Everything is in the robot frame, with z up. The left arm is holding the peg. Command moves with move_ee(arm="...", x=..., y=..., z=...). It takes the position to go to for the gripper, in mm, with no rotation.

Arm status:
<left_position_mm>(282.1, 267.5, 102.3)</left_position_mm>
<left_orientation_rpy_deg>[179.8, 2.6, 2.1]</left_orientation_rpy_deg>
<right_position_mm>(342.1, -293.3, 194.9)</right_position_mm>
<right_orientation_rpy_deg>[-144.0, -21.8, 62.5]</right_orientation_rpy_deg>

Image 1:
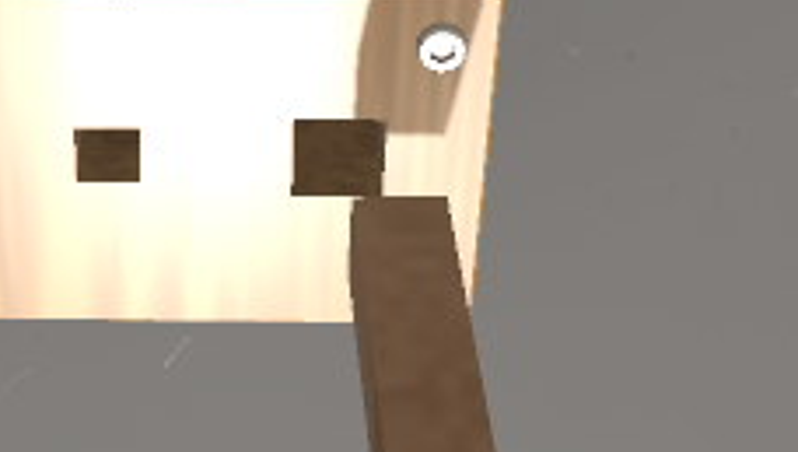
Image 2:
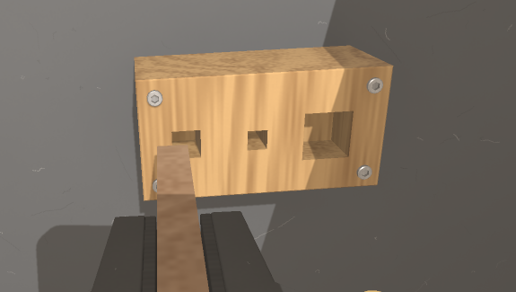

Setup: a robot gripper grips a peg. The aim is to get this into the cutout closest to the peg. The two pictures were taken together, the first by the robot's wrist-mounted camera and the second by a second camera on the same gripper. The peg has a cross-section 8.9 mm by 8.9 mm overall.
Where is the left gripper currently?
(282.1, 267.5, 102.3)

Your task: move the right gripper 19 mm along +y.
move_ee(arm="right", x=342.1, y=-274.3, z=194.9)
